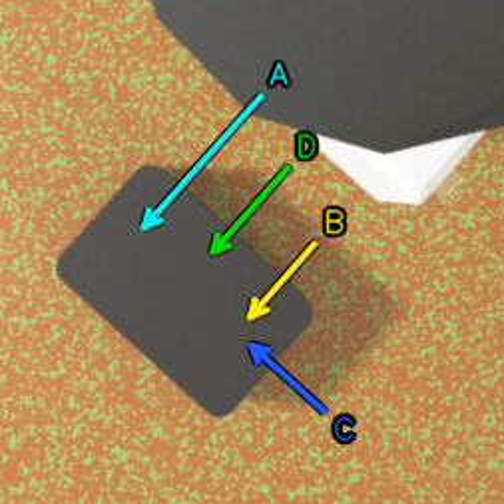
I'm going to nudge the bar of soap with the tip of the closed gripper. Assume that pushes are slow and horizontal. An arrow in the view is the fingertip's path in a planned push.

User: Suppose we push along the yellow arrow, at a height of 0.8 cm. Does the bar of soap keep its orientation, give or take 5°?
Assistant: No.
